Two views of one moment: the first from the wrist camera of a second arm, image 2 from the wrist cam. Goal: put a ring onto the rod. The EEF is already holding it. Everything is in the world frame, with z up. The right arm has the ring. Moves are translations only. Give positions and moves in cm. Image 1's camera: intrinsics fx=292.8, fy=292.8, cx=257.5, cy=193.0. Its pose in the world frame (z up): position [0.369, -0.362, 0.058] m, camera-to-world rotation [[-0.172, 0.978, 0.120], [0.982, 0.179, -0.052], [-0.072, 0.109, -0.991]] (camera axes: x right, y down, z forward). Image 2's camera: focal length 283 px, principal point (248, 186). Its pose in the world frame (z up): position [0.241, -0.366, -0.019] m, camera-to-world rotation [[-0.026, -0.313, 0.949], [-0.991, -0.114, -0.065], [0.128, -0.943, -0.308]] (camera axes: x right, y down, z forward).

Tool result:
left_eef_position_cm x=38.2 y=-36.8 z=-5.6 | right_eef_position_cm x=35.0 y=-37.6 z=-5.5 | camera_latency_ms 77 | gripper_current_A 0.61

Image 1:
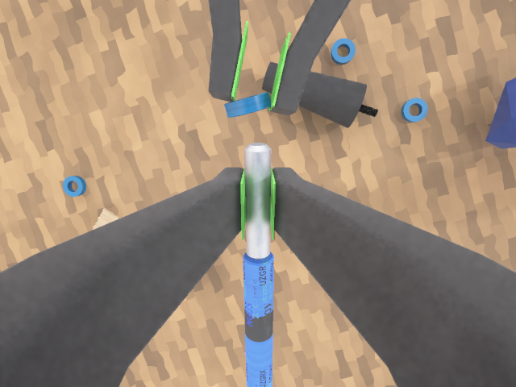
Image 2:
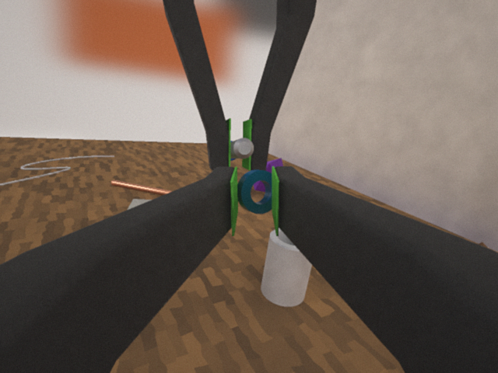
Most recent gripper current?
0.61 A
